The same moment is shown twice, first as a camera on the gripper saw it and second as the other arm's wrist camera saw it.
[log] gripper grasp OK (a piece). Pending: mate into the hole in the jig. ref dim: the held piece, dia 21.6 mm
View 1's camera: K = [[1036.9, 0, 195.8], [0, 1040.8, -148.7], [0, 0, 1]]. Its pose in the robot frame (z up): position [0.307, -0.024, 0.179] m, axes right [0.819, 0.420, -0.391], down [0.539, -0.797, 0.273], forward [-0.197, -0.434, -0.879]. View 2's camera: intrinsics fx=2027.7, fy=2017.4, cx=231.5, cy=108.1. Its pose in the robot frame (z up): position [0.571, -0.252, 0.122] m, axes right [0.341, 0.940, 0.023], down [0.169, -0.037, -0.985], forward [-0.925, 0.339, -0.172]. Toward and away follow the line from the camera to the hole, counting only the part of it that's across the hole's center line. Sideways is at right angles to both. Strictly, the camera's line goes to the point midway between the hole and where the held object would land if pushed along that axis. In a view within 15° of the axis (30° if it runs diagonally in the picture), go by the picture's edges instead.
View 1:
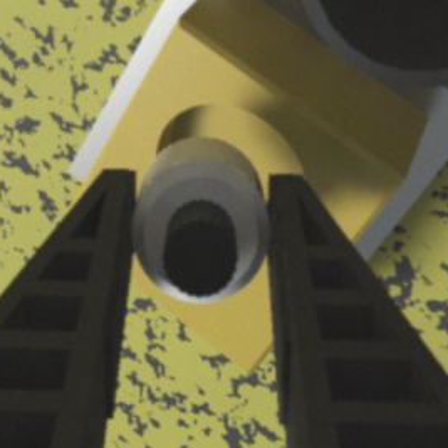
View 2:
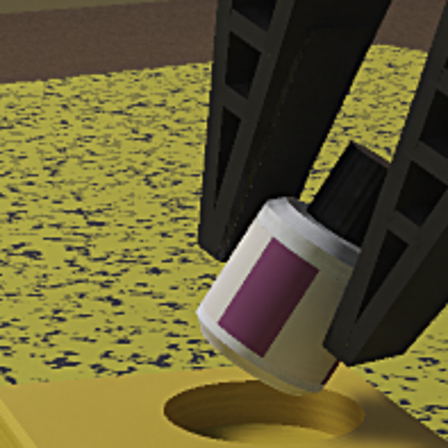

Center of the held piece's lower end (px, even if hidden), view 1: (201, 197)
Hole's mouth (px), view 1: (229, 177)
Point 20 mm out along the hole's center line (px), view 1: (185, 244)
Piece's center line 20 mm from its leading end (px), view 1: (200, 229)
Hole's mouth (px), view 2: (263, 411)
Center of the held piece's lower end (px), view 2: (252, 360)
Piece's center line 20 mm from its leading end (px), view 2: (325, 247)
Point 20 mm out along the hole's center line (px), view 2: (267, 278)
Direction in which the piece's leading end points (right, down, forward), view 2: [-0.53, 0.84, 0.11]
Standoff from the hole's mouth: 0.71 cm
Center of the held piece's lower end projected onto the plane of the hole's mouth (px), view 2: (251, 407)
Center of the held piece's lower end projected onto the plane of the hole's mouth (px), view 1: (216, 175)
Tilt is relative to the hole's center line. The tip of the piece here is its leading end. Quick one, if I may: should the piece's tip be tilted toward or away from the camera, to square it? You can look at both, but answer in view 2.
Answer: Away
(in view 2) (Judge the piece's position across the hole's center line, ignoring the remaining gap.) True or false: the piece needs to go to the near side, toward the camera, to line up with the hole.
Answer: True
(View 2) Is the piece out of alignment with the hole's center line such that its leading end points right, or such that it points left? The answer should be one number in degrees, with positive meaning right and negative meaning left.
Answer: -31
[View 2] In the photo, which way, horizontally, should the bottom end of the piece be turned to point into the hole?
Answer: Right
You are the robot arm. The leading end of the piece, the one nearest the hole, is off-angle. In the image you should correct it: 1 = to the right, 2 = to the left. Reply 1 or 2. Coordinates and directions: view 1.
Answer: 1
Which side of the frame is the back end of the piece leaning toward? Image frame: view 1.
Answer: Right
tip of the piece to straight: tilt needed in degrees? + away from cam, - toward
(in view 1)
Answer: -30°
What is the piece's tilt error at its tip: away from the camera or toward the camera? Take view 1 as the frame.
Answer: The tip is off by 30° away from the camera.
